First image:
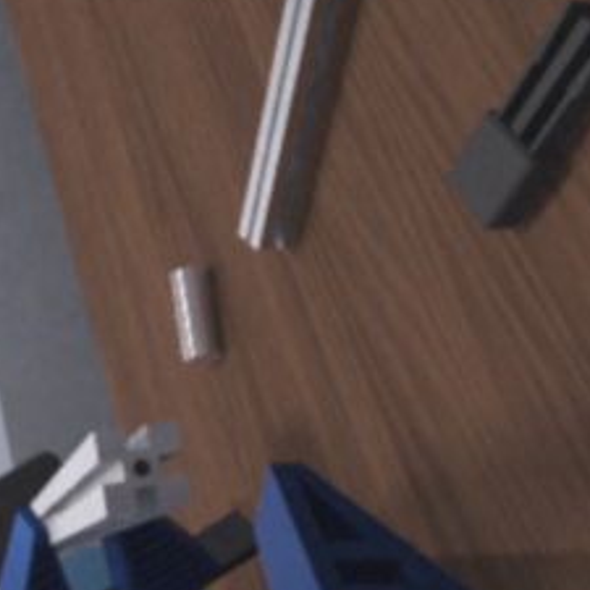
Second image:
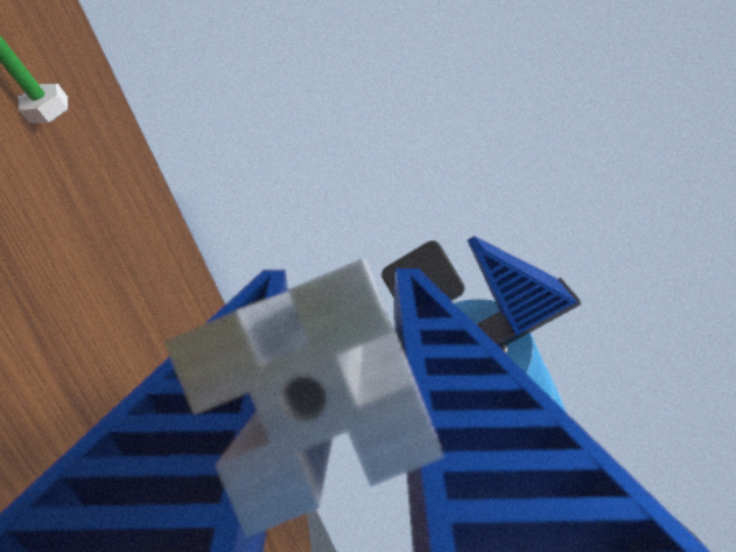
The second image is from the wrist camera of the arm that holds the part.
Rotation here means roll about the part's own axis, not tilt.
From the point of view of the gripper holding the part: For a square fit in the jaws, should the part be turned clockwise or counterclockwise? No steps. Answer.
Clockwise

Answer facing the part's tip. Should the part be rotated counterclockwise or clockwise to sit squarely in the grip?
Counterclockwise

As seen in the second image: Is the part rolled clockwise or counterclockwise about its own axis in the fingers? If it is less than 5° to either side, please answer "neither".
Counterclockwise

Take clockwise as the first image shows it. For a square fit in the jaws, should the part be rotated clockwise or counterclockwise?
Counterclockwise
